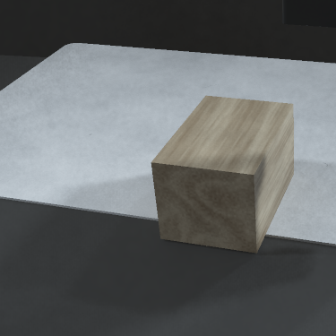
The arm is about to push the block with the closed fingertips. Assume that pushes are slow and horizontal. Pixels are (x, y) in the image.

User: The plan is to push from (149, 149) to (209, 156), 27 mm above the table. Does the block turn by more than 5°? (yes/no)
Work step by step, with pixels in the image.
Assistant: In the image, it goes mostly right.
The center of mass is at (229, 168). Projected to the push's height, it's at (228, 158).
The push's line passes through the center of mass.
Pushing right, through the center of mass, slides it with almost no turn.
Answer: no
